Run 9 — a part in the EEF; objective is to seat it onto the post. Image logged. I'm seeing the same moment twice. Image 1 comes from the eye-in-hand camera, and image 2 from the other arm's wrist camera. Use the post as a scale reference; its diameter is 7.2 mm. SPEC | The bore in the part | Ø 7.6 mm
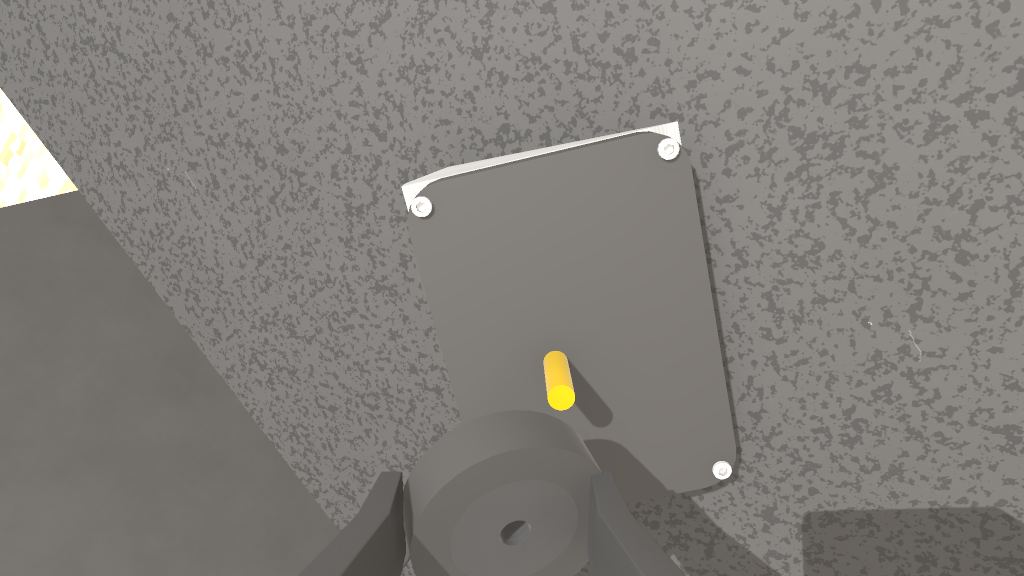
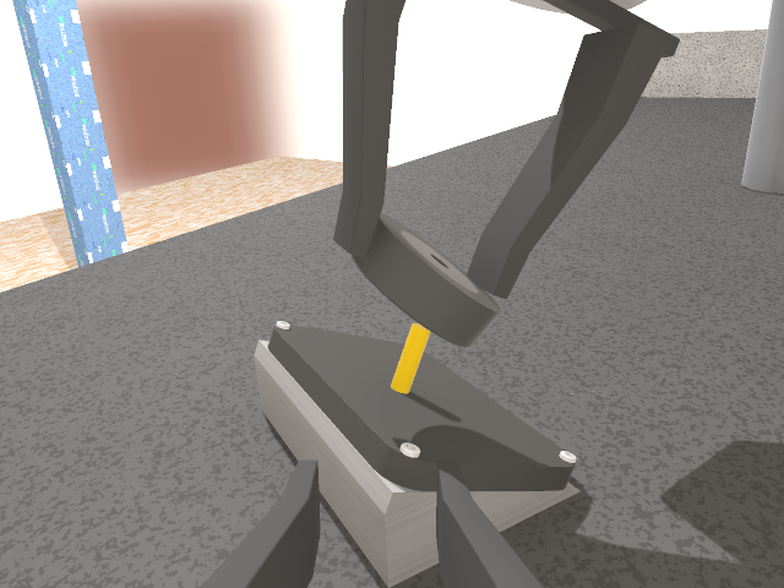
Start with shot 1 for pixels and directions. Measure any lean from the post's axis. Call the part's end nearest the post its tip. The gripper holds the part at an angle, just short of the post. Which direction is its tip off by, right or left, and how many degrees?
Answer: Left, 16.0 degrees
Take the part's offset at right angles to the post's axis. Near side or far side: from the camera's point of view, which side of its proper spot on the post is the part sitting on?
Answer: Far side
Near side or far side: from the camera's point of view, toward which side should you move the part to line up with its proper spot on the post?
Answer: Near side
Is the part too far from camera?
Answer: Yes
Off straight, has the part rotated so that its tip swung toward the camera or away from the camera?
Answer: Toward the camera
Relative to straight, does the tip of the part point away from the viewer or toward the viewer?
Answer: toward
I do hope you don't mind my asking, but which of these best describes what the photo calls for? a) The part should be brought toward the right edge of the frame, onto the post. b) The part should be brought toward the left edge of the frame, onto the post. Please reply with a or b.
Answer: a
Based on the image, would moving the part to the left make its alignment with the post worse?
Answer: Yes
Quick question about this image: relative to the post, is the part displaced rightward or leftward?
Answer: It's displaced leftward.
